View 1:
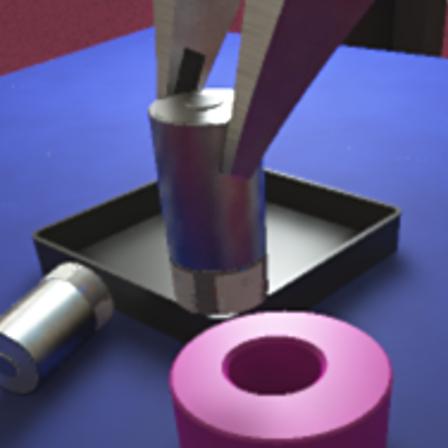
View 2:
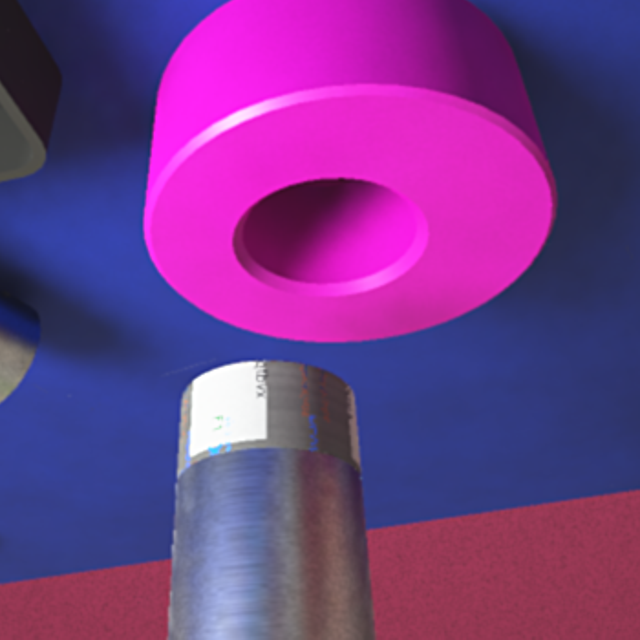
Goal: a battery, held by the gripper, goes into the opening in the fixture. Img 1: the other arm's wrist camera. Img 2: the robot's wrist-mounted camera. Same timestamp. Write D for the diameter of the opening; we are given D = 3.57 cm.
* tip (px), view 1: [222, 291]
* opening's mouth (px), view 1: [274, 364]
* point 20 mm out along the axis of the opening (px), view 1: [272, 317]
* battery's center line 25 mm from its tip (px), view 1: [215, 223]
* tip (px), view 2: [268, 401]
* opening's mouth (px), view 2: [329, 242]
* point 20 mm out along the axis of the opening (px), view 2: [336, 327]
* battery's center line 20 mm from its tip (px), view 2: [269, 506]
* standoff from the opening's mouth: 28.8 mm
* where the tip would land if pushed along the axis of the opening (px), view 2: [266, 277]
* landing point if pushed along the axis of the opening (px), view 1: [228, 359]
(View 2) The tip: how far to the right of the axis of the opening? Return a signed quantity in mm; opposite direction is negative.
-13.6
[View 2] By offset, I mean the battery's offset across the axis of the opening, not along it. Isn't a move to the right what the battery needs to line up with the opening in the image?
Yes
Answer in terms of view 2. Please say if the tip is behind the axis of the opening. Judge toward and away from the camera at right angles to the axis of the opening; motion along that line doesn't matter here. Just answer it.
yes
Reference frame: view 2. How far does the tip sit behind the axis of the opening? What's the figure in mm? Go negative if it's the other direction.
11.5
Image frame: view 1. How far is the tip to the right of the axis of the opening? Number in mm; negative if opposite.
-17.1
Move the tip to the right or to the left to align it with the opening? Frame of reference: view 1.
right
